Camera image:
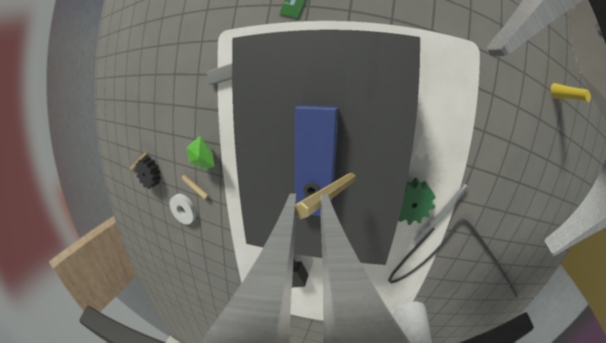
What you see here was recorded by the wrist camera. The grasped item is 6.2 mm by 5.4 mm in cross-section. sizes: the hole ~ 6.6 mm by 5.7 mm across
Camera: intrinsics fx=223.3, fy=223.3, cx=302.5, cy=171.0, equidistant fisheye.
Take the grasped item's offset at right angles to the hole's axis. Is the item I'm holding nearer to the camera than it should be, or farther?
It's nearer than it should be.

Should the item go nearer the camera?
No

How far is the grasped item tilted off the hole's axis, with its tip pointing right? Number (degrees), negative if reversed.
15

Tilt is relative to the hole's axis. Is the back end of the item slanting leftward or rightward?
It slants leftward.

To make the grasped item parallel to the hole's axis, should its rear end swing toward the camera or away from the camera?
away

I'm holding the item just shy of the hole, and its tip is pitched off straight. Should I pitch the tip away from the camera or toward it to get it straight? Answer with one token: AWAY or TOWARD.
TOWARD

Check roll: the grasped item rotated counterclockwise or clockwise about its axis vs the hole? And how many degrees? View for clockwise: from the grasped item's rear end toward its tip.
Can't tell exactly from this view: probably between 13° clockwise and 18° counterclockwise. I'd look again from closer, or from another side.

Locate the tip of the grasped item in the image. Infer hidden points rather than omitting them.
(351, 177)

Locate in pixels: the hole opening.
(311, 191)

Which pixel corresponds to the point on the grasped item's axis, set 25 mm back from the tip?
(339, 185)

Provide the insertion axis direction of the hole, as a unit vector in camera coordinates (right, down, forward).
[0.23, -0.34, 0.91]

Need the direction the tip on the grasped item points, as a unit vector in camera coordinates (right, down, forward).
[0.44, -0.14, 0.89]

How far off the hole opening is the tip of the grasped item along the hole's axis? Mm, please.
9.0 mm

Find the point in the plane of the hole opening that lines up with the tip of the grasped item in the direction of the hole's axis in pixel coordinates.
(351, 172)
